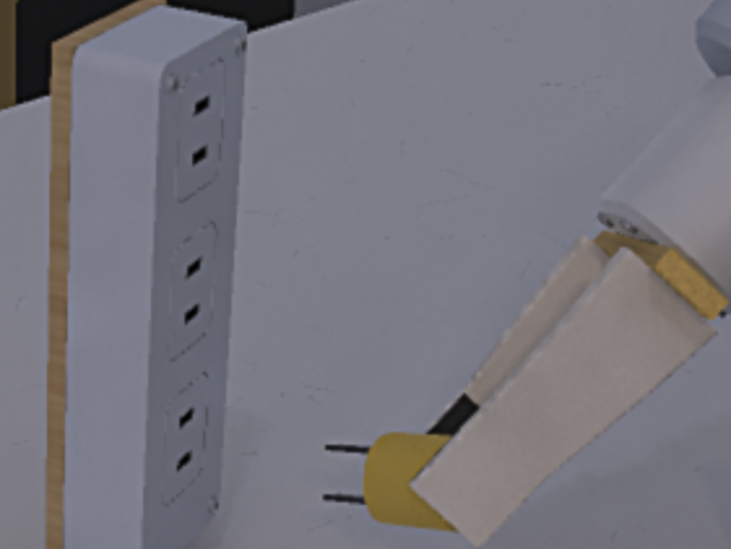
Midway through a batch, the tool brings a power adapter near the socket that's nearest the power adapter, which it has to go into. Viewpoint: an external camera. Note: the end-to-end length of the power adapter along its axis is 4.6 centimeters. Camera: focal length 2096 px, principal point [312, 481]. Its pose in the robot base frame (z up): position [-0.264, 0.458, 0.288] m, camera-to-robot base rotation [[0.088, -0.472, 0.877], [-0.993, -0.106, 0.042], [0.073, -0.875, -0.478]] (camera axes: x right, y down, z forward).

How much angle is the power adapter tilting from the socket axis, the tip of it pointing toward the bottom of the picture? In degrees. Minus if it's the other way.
7

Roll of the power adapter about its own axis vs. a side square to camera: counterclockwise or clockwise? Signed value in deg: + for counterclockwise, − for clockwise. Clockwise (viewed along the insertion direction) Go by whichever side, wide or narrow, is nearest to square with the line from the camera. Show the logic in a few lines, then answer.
Across its tip, its midline runs from [330, 499] to [332, 444]
Square to the camera, that would run from [328, 499] to [334, 444]
So it's rolled about 5° counterclockwise
=> 5

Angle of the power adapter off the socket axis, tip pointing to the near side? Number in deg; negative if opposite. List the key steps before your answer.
If it were straight, the power adapter would be seen about 72° from end-on
It's seen about 49° from end-on
Its back end leans 72 - 49 = 23° to the near side, so its tip points to the far side
=> -23

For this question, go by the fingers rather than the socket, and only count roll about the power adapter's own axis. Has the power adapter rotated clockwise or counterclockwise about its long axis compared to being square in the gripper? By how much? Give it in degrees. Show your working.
Across its tip, its midline runs from [330, 499] to [332, 444]
Square in the fingers, that would run from [332, 499] to [330, 444]
So it's rolled about 7° clockwise
=> clockwise, 7°

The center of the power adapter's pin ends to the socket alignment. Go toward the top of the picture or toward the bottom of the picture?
down

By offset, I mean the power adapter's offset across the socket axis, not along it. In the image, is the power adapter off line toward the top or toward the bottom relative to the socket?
Toward the top

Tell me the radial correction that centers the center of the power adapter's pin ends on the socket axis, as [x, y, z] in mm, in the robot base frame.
[0.0, 0.0, -1.9]

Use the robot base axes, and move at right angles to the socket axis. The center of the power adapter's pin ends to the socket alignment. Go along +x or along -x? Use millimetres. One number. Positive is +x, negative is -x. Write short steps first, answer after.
Move toward the bottom of the picture ≈ 1.7 mm, along [-0.47, 0.16, -0.87]
Move to the far side ≈ 0.9 mm, along [0.82, -0.27, -0.50]
x: 1.7 × -0.47 + 0.9 × 0.82 = -0.1 mm
=> -0.1

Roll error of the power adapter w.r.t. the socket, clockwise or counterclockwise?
clockwise
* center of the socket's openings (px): [185, 439]
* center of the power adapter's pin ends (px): [331, 471]
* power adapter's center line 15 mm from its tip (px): [376, 476]
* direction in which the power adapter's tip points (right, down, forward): [-0.75, -0.08, 0.66]
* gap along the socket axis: 41.5 mm
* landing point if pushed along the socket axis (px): [185, 432]
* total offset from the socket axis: 1.9 mm
